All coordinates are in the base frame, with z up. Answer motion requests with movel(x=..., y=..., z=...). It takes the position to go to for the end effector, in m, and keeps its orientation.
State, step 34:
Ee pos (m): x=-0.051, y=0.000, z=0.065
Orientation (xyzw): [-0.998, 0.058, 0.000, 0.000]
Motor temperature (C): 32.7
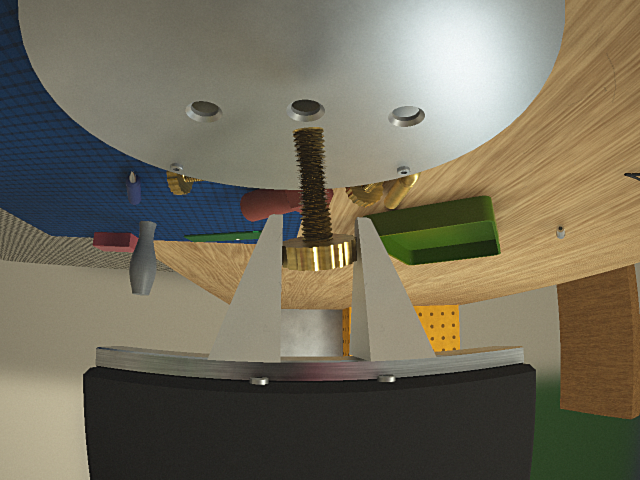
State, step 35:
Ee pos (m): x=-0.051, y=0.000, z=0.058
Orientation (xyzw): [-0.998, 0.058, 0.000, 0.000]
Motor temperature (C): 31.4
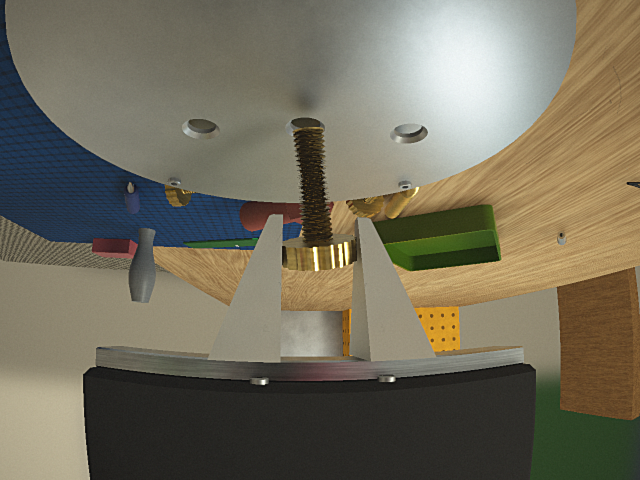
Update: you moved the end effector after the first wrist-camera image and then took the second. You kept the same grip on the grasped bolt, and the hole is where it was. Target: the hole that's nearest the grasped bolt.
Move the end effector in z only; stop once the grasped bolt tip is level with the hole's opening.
movel(x=-0.051, y=0.000, z=0.052)
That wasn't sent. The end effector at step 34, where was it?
x=-0.051, y=0.000, z=0.065
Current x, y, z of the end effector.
x=-0.051, y=0.000, z=0.058
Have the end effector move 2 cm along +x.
movel(x=-0.031, y=0.000, z=0.058)
